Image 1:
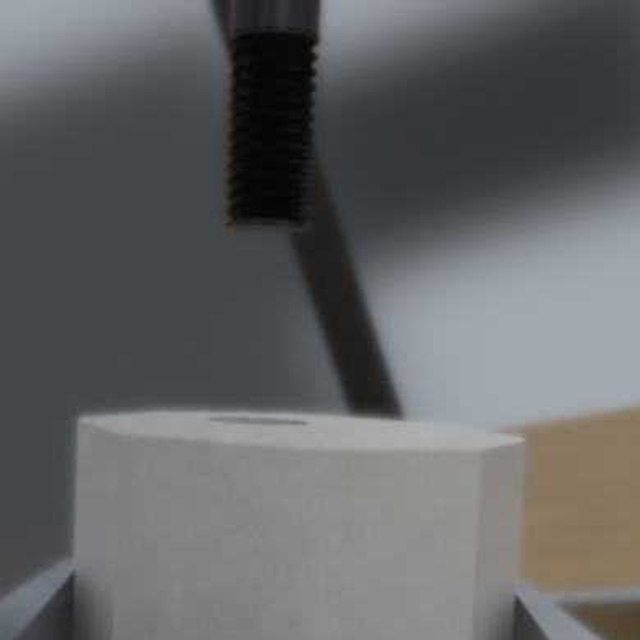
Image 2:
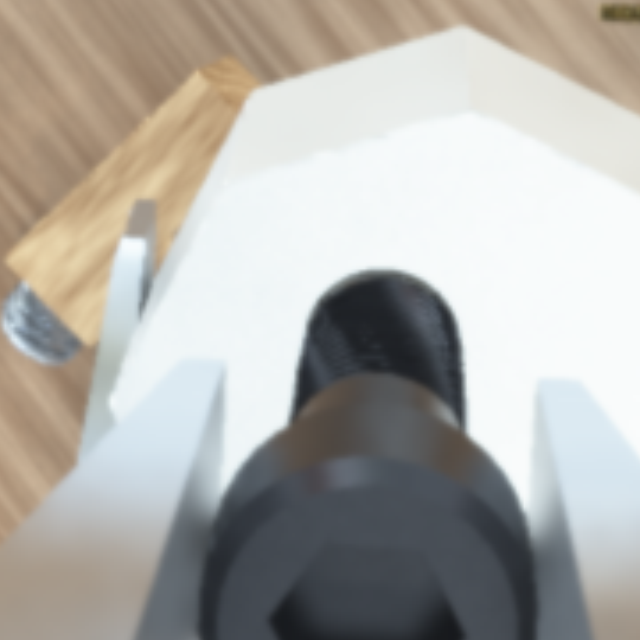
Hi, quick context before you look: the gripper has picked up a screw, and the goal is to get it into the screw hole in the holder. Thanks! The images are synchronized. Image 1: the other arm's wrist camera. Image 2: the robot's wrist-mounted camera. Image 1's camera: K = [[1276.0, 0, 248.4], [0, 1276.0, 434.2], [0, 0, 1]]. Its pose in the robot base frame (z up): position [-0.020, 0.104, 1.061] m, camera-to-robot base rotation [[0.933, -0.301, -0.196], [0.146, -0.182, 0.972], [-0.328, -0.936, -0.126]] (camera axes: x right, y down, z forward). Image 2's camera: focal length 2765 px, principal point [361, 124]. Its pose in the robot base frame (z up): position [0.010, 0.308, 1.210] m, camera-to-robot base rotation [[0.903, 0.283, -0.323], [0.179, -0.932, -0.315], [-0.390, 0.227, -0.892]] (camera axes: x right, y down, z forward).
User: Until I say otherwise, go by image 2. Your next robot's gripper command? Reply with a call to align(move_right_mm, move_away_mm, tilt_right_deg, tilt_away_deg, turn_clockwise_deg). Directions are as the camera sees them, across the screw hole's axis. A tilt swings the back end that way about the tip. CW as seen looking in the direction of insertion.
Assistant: align(0.0, 5.7, 0, 0, 0)
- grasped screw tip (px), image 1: [266, 228]
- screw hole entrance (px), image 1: [258, 420]
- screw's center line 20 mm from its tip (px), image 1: [274, 40]
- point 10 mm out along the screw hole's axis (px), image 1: [262, 326]
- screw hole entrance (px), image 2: [381, 344]
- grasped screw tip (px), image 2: [381, 352]
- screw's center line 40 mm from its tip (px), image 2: [368, 603]
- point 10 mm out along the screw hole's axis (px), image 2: [379, 389]
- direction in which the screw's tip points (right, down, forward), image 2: [0.02, -0.21, 0.98]
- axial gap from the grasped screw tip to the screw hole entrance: 20.6 mm
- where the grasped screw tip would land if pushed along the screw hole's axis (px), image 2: [386, 263]
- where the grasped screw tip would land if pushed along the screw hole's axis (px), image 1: [258, 417]
